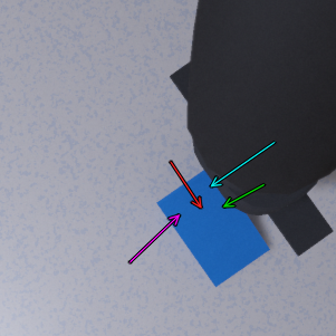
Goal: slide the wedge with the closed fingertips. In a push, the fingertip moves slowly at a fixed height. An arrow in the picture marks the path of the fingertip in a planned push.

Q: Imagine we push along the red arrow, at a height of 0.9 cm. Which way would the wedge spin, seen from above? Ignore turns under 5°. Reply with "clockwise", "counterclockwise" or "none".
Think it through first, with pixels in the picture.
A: The push goes from (170, 161) to (200, 207).
In the picture, it goes mostly down.
The center of mass is at (206, 216).
The push's line passes through the center of mass.
Pushing down, through the center of mass, slides it with almost no turn.
Answer: none
